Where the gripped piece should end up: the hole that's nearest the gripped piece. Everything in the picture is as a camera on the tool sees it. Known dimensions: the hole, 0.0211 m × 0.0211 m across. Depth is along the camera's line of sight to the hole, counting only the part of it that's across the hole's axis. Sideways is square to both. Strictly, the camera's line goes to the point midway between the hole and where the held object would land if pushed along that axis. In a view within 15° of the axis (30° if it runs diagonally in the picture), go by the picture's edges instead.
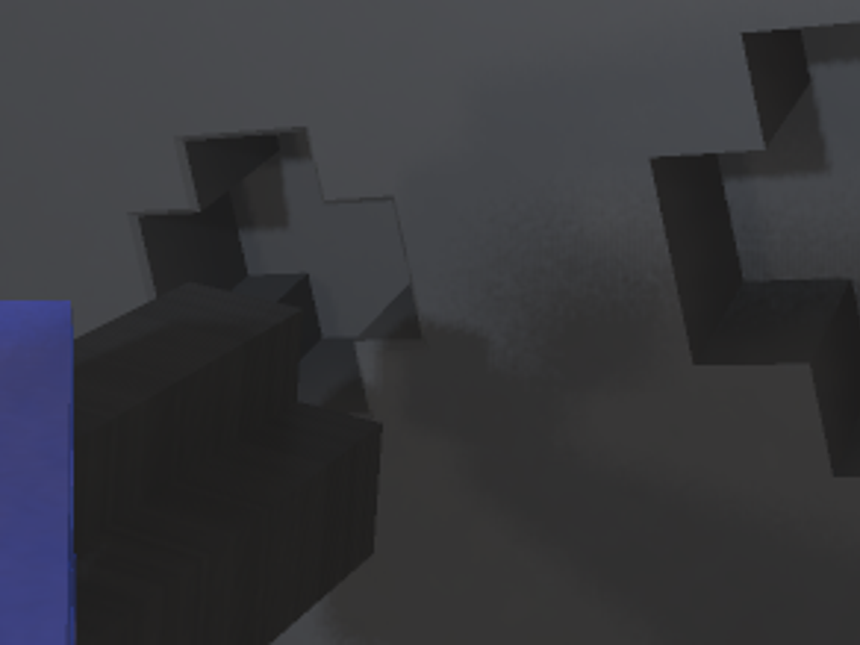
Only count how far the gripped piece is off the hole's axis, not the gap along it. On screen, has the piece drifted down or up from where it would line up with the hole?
Down

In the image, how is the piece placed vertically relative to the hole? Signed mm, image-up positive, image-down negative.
-6.3 mm

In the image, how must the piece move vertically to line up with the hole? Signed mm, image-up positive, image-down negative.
+6.3 mm

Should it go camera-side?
No.

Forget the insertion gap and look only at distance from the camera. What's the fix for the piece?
Move it away from the camera.

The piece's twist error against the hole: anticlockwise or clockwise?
The twist error is clockwise.

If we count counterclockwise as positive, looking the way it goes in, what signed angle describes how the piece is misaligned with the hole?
-14°

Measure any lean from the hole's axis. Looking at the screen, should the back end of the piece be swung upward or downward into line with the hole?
downward
